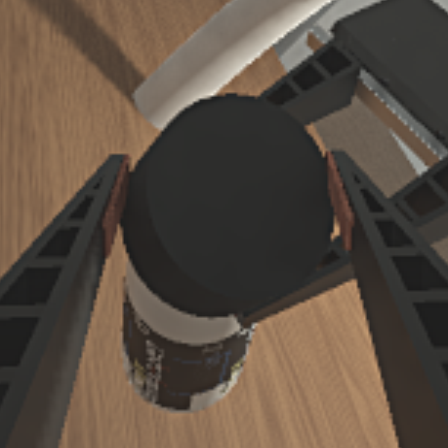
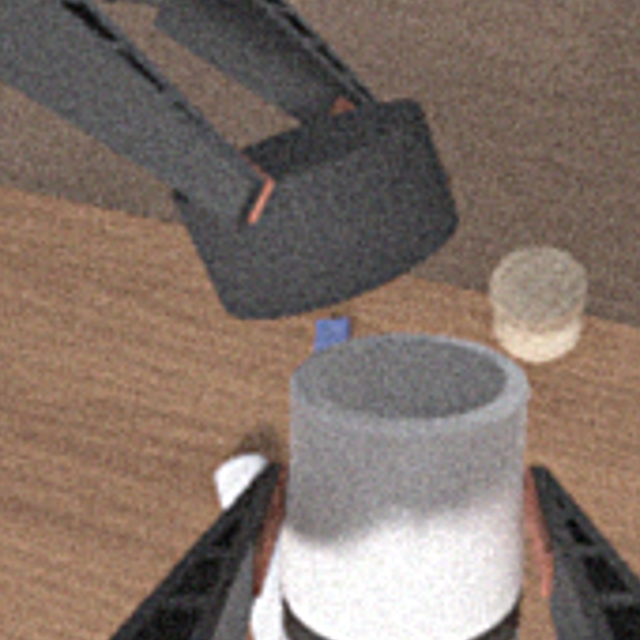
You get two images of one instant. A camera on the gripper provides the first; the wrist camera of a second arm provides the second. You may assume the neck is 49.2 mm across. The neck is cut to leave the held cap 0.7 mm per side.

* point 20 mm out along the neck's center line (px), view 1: [218, 162]
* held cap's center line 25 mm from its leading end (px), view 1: [246, 188]
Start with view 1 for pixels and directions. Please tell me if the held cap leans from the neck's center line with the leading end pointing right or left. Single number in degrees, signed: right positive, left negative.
-17
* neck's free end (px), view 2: [411, 374]
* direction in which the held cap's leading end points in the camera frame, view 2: [0.30, 0.90, 0.33]
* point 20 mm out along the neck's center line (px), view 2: [414, 283]
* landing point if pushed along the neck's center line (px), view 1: [204, 254]
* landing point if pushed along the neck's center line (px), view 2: [341, 350]
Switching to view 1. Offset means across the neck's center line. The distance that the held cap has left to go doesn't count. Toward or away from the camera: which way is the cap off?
Toward the camera
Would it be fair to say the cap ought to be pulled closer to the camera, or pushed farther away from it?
pushed
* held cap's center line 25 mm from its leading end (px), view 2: [299, 148]
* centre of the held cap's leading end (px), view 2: [342, 256]
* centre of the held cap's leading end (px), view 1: [212, 215]
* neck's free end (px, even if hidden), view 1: [211, 199]
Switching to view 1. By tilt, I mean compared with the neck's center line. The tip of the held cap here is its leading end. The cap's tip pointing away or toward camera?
away
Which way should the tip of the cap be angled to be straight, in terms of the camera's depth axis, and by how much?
Toward the camera, 13°
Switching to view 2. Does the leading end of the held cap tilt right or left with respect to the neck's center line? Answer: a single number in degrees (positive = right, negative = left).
21
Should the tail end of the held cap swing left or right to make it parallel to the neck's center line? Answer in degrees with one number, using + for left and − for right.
-21
